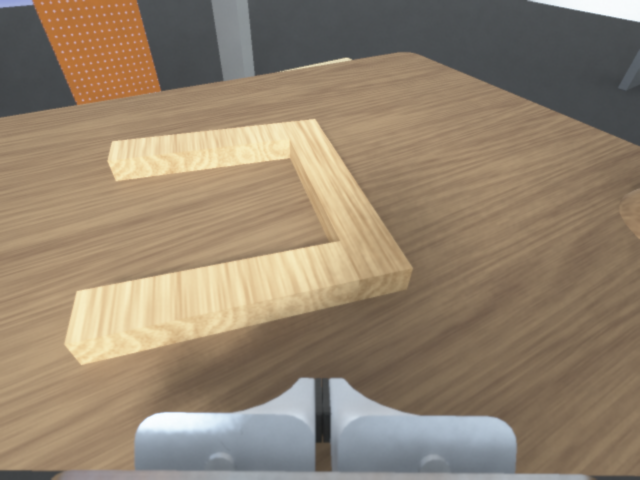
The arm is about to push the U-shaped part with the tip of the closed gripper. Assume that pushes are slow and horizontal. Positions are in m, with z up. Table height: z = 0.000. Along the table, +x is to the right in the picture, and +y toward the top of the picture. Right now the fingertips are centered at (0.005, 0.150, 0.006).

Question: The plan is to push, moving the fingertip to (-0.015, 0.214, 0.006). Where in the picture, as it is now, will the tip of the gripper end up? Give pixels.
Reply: (275, 240)

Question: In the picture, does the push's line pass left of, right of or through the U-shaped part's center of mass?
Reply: Through it

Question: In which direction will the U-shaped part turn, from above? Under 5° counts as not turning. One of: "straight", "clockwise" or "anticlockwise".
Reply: straight
